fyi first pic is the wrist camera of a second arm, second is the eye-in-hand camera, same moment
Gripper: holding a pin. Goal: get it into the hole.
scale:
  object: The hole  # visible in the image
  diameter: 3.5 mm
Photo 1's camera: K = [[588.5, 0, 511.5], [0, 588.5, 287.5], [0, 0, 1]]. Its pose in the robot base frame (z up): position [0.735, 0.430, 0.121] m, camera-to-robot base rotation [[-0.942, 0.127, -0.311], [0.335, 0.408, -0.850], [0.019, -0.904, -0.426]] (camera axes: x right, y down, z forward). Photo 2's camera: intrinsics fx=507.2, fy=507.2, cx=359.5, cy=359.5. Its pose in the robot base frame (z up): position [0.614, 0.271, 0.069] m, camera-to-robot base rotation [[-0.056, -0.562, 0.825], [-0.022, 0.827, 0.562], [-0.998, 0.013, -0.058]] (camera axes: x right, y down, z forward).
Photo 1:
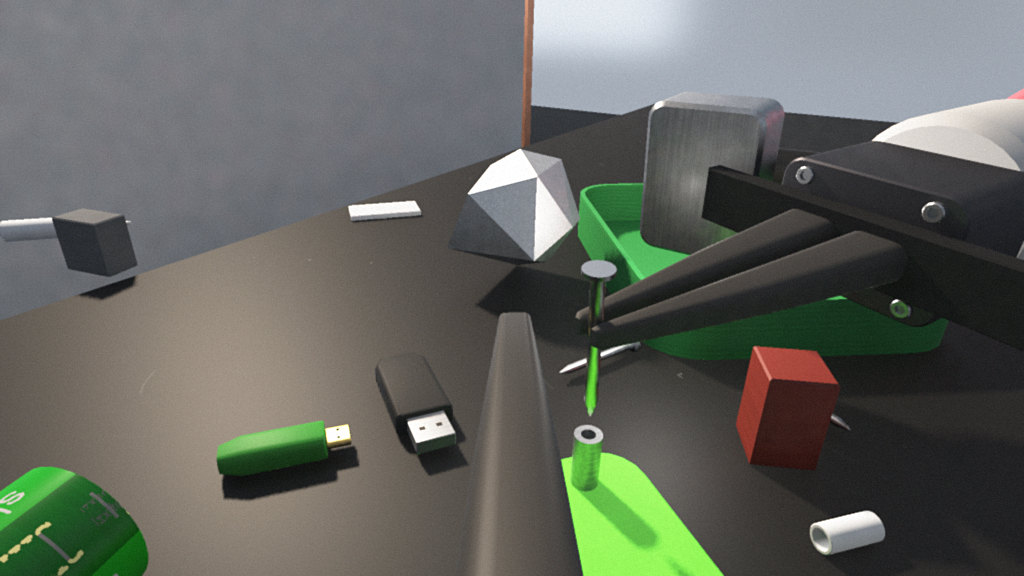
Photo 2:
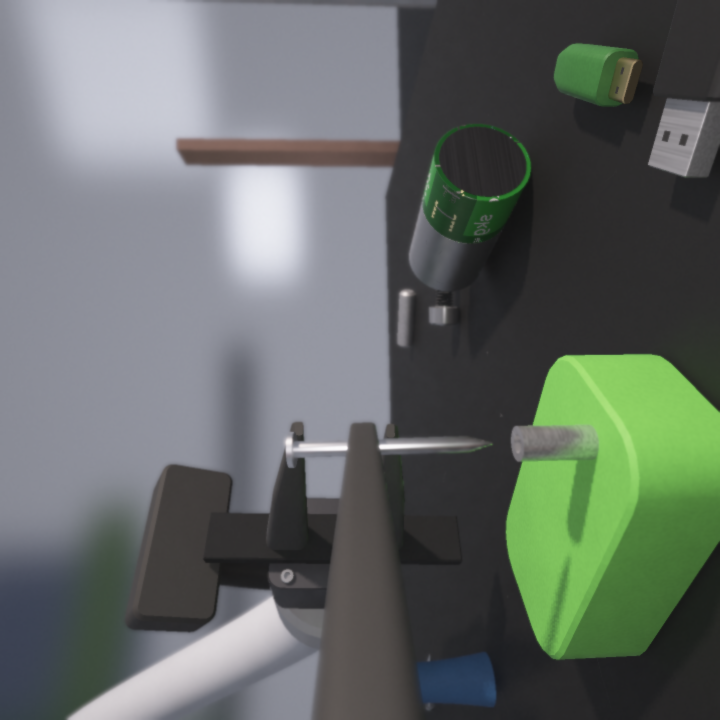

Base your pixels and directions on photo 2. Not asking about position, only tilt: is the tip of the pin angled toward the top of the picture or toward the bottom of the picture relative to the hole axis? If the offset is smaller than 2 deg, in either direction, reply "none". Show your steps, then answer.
Tip at (492, 443)
30 mm back along its center line: (330, 448)
If it were straight, that would be at (329, 447)
The difference has a component of 1.4 px toward the bottom of the picture
At about 5.49 px/mm, that's 1.4 / 5.49 = 0.3 mm
Its tail end leans asin(0.3 / 30) = 1° that way, so its tip points toward the top of the picture
Answer: none

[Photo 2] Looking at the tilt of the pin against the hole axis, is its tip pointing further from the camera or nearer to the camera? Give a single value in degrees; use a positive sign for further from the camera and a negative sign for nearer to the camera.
-7
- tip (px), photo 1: (590, 415)
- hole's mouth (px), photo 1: (588, 434)
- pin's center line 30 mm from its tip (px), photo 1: (596, 303)
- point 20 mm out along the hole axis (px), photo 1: (595, 359)
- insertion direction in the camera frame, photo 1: [-0.02, 0.90, 0.43]
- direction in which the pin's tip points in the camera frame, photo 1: [0.02, 0.85, 0.52]
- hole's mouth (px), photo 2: (517, 443)
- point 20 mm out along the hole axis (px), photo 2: (410, 446)
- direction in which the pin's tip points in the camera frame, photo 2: [1.00, -0.04, -0.05]
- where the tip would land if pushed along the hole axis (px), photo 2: (518, 442)
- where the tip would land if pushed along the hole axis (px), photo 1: (588, 433)
